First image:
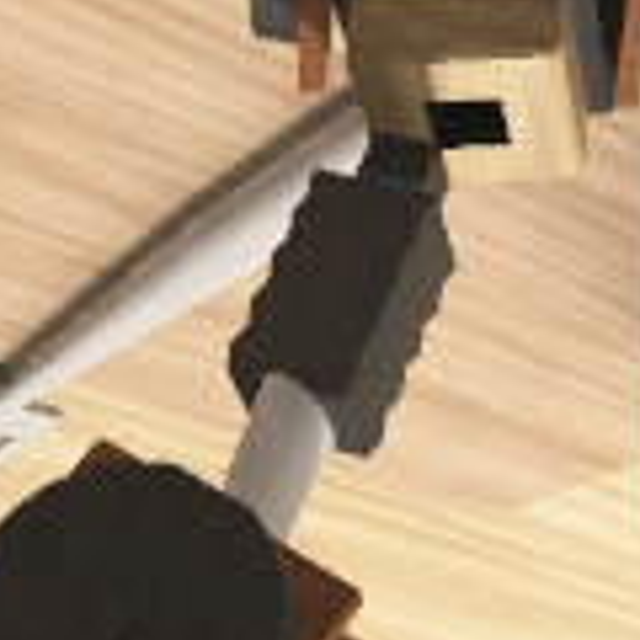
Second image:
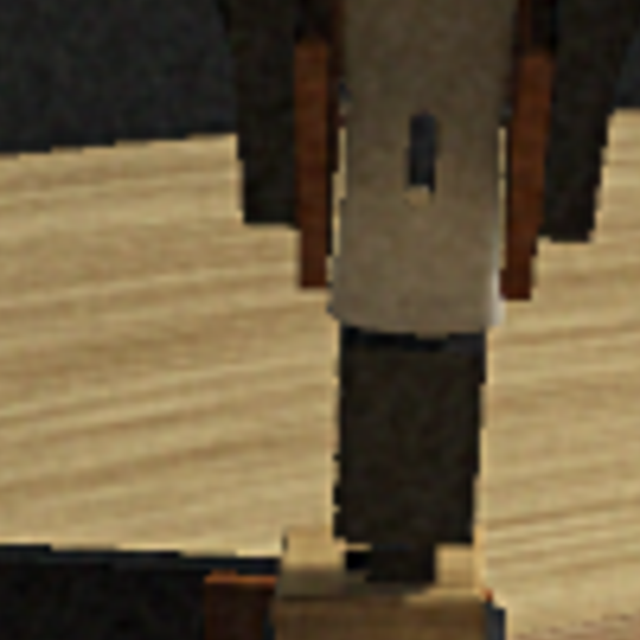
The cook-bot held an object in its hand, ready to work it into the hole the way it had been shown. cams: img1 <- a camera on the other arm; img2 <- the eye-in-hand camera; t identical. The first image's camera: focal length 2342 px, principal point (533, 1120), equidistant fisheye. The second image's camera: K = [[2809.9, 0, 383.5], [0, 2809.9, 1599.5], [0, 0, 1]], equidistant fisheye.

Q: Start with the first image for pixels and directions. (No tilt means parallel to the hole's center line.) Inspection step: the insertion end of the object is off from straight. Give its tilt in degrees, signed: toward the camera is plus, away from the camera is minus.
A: 7°

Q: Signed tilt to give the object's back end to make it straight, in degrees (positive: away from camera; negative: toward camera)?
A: -7°

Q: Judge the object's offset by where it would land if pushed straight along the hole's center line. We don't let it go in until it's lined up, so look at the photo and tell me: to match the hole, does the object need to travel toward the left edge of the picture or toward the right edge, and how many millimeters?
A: Toward the right edge, 3.0 mm

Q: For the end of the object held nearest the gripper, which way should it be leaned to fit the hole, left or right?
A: right

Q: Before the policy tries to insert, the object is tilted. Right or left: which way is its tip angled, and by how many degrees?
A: Right, 18 degrees

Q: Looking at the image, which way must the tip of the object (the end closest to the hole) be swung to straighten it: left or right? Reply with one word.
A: left

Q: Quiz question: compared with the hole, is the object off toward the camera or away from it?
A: Away from it
